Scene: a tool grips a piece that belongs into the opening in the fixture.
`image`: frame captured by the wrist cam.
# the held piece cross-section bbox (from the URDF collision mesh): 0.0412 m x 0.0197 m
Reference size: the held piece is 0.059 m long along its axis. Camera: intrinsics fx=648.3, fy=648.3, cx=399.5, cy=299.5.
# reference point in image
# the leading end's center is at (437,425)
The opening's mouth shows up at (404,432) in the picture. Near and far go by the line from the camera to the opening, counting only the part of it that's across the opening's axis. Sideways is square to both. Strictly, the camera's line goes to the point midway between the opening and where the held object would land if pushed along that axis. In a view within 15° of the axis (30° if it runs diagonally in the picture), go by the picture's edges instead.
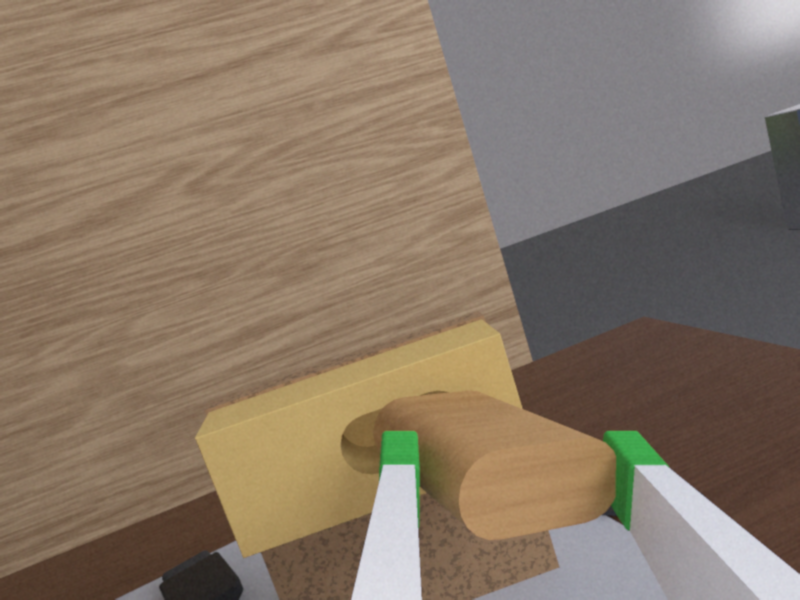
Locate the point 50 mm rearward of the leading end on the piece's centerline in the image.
(522,475)
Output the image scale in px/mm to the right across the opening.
3.2
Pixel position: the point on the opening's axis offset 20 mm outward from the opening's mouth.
(413,457)
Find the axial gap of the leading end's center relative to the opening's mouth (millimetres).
6.3 mm
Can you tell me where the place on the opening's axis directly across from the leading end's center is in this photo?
(407,439)
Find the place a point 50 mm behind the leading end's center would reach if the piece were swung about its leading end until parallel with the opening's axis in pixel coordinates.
(474,500)
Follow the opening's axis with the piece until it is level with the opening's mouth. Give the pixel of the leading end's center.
(433,418)
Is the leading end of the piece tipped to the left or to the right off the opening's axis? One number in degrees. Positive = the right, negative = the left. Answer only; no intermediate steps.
-15
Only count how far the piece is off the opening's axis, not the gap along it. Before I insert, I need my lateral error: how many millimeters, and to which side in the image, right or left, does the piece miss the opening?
10.1 mm, right
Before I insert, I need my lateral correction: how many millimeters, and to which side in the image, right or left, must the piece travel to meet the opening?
10.1 mm, left
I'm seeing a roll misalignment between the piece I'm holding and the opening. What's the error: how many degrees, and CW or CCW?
18° CW
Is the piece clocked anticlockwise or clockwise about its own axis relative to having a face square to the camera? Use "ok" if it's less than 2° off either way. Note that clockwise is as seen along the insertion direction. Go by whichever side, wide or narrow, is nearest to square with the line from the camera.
Anticlockwise
